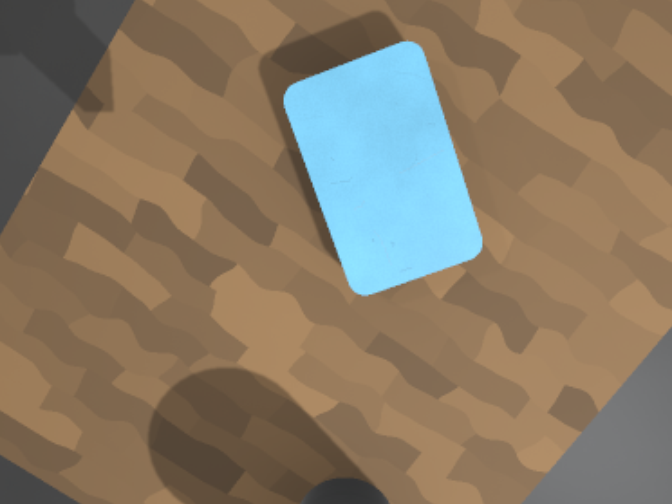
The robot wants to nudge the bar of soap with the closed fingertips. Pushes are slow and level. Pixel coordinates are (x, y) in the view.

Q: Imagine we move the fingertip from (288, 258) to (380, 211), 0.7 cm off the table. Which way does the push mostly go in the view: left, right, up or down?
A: right

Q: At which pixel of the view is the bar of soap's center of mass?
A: (383, 173)

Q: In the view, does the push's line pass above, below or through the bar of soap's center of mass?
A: Below it

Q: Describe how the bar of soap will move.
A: It slides, and turns counterclockwise by about 15° (seen from above).
